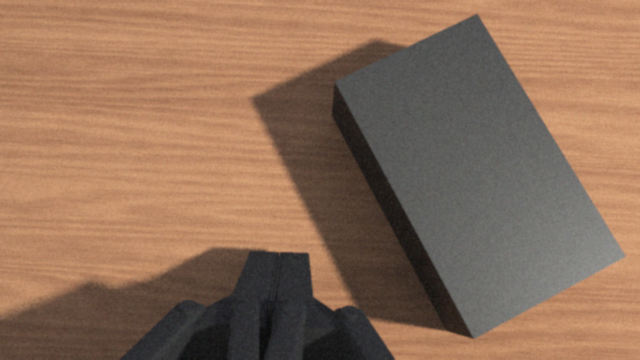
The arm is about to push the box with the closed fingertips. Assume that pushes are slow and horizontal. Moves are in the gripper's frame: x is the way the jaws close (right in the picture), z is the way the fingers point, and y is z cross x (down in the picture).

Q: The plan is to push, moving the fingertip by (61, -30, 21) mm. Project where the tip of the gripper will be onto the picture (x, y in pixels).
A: (465, 175)

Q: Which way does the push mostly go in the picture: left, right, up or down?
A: right

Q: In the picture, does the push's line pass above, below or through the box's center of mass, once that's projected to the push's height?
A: Through it

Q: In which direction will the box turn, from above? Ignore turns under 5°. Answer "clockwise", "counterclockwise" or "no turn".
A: no turn
